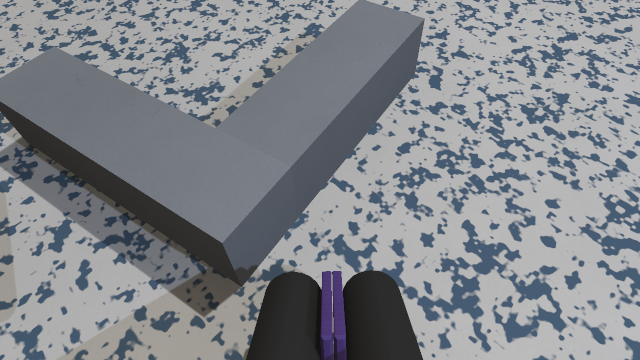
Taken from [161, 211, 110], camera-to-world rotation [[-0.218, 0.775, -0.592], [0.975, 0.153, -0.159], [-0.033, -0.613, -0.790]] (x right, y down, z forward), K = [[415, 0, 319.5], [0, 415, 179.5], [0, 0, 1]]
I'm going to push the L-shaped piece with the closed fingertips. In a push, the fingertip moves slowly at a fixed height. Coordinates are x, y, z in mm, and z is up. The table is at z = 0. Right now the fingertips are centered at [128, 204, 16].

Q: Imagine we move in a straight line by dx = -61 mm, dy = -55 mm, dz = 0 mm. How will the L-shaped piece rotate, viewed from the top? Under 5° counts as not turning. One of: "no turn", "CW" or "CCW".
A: CW

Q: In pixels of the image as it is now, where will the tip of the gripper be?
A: [210, 107]
